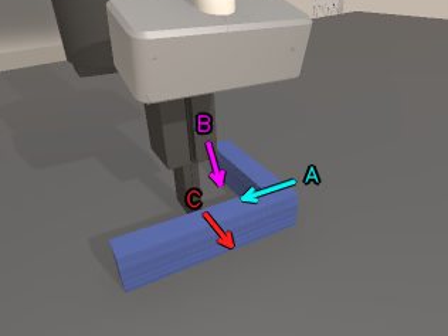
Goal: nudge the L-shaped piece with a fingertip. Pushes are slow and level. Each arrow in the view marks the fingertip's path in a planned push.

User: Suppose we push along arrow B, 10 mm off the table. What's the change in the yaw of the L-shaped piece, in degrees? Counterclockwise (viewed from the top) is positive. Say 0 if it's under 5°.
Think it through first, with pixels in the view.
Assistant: The push goes from [208, 143] to [220, 184].
In the view, it goes mostly down.
The center of mass is at [227, 205].
The push's line passes through the center of mass.
Pushing down, through the center of mass, slides it with almost no turn.
Answer: 0
